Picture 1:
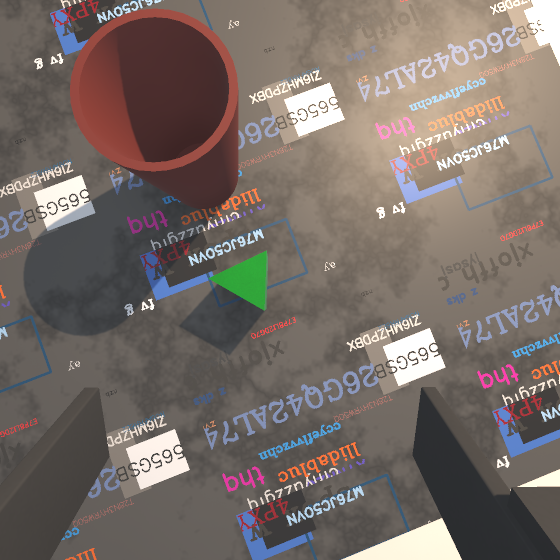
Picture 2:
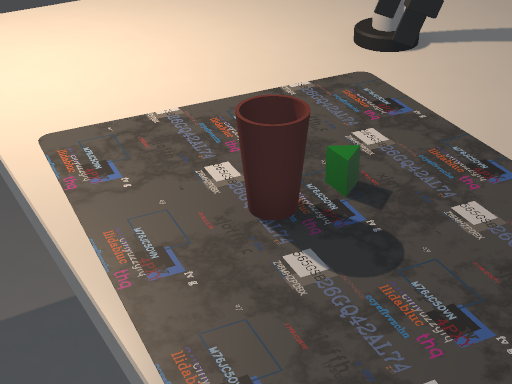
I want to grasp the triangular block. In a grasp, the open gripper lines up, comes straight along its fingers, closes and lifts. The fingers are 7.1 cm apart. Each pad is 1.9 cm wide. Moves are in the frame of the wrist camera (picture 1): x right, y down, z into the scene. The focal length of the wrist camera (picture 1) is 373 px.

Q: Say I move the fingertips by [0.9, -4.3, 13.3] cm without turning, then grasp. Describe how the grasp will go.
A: A finger hits the triangular block on the way in.
